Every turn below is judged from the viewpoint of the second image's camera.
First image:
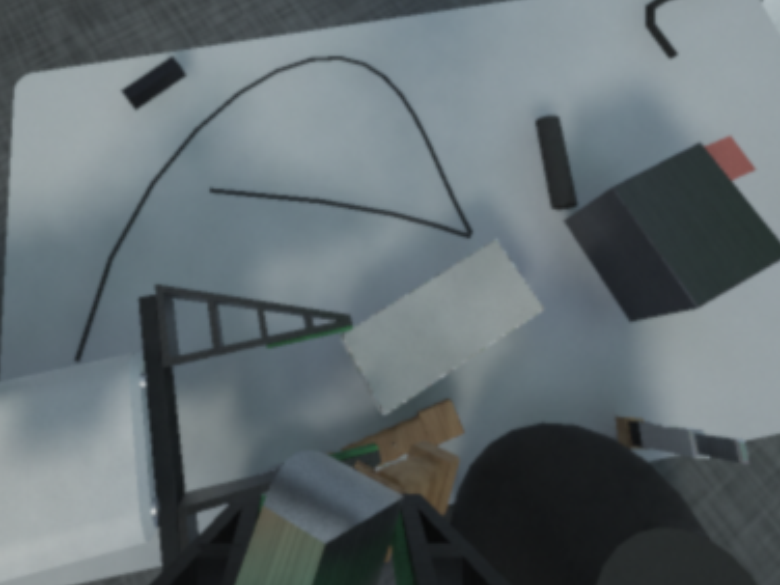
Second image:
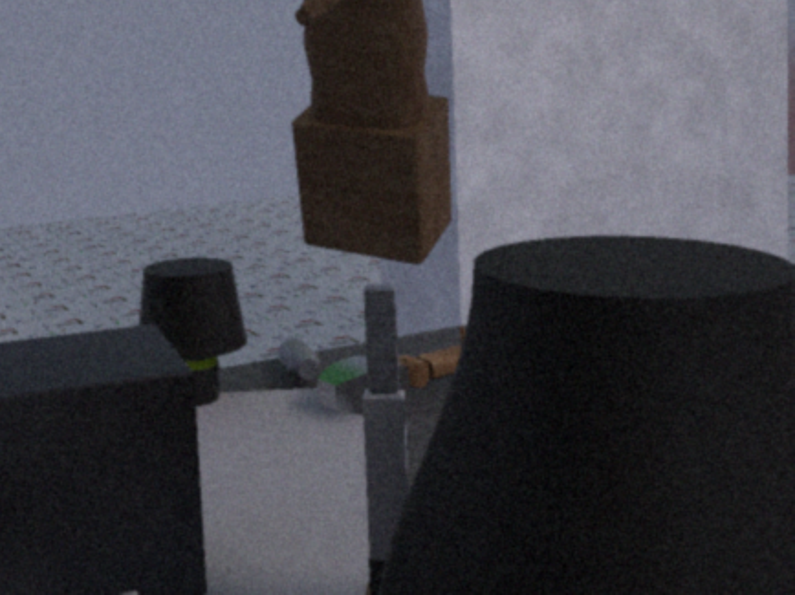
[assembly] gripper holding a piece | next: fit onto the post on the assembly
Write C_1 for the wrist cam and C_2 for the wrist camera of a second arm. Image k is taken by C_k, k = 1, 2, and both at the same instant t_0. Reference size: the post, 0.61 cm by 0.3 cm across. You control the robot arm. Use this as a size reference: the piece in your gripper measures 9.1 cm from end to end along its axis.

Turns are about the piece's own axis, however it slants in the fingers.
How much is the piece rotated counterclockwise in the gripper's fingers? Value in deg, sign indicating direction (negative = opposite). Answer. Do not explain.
-22
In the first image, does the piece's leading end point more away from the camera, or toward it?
Away
